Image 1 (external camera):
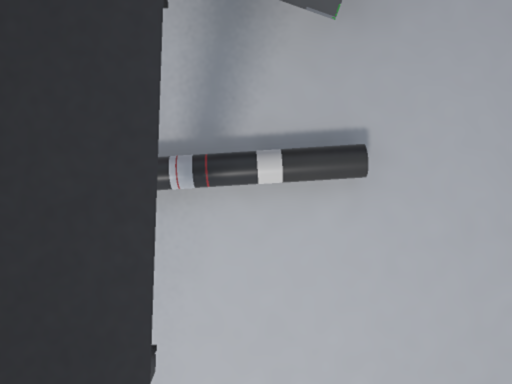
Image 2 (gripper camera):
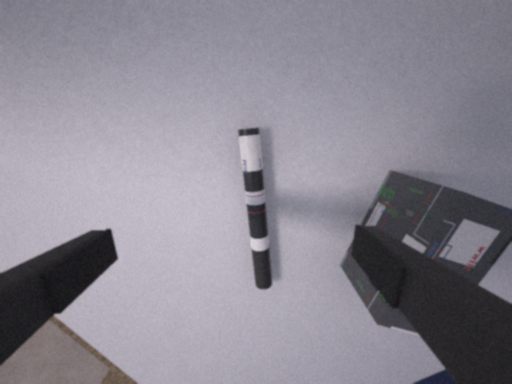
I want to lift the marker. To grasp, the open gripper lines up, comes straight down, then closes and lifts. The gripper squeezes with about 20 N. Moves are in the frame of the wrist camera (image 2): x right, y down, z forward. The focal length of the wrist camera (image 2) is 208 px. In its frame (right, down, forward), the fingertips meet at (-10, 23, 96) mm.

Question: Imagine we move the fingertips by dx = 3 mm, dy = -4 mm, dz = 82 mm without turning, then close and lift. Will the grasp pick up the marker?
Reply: Yes

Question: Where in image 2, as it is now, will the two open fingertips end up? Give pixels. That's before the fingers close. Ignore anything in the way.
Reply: (184, 215) and (311, 213)

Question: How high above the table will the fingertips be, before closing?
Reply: 6 mm
